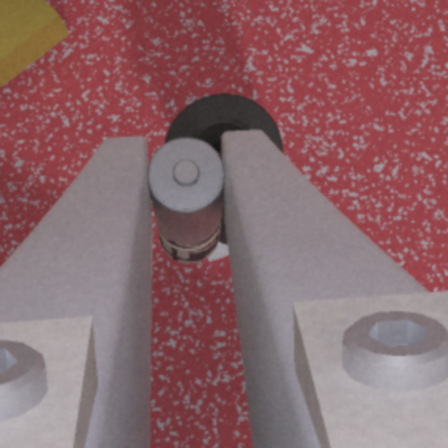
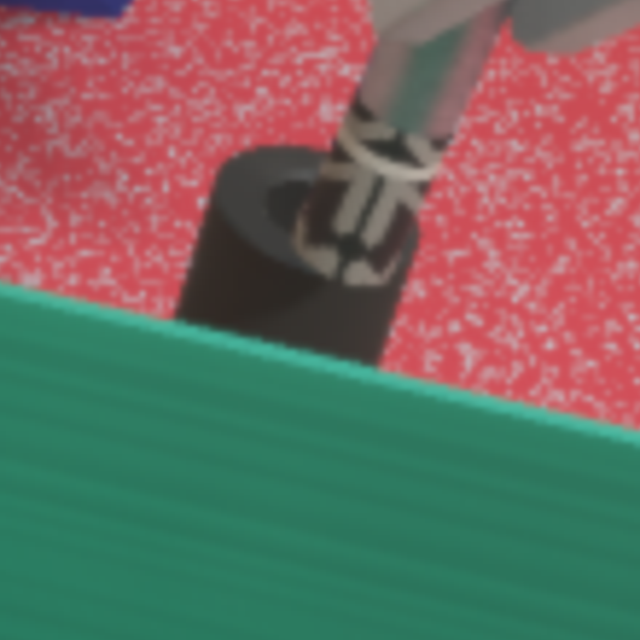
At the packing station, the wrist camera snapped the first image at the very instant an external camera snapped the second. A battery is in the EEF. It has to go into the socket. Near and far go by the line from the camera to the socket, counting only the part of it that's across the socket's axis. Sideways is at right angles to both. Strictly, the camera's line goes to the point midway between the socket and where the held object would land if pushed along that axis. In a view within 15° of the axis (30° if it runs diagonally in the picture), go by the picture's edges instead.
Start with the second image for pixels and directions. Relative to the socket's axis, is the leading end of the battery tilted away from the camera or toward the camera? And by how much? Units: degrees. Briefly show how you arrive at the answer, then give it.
Leading end at x=340, y=255
20 mm back along its center line: x=410, y=98
If it were straight, that would be at x=391, y=98
The difference has a component of 7.2 px away from the camera
At about 5.54 px/mm, that's 7.2 / 5.54 = 1.3 mm
Its back end leans asin(1.3 / 20) = 4° that way, so its leading end points toward the camera
Answer: Toward, 4 deg

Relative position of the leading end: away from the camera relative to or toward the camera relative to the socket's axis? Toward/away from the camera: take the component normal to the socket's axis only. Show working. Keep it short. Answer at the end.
The second image: leading end at x=340, y=255, socket at x=317, y=206
The first image: leading end at x=189, y=234, socket at x=222, y=149
Let g be the gap along the axis, d the offset away from the second image's camera, and s the offset to the right in the second image
s ≈ 3.7 mm
In the second image it looks -3.9 mm out along the axis: 0.82 g + 0.57 d = -3.9
In the first image it looks -10.5 mm across the axis (right is positive): 0.75 d + 0.66 s = -10.5
Solving: g = 7.2 mm, d = -17.3 mm
Answer: Toward

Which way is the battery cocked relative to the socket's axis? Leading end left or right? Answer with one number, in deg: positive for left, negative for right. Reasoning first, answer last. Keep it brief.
Leading end at x=340, y=255
20 mm back along its center line: x=410, y=98
If it were straight, that would be at x=391, y=98
The difference has a component of 18.7 px right
At about 10.39 px/mm, that's 18.7 / 10.39 = 1.8 mm
Its back end leans asin(1.8 / 20) = 5° that way, so its leading end points left
Answer: +5

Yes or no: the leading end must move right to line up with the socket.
No
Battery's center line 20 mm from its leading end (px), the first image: x=188, y=210
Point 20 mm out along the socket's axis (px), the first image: x=211, y=120
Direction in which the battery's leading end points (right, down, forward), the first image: [-0.09, 0.26, 0.96]
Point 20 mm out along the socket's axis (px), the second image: x=365, y=54
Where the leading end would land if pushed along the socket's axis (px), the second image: x=323, y=310
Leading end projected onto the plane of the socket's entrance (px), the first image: x=194, y=240
